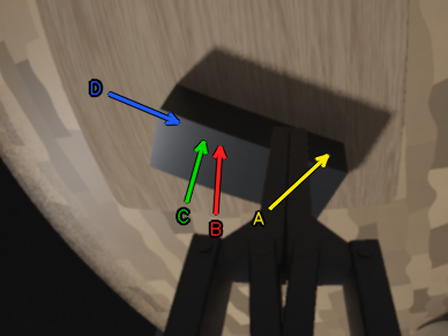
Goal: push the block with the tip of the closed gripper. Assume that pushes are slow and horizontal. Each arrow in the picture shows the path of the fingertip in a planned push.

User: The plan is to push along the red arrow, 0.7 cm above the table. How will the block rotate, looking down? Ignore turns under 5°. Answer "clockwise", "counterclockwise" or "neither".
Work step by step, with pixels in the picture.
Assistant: The push goes from [215, 212] to [220, 147].
In the picture, it goes mostly up.
The center of mass is at [247, 156]. Projected to the push's height, it's at [248, 149].
The push's line passes left of the center of mass.
Pushing up, left of the center of mass, turns it clockwise.
Answer: clockwise
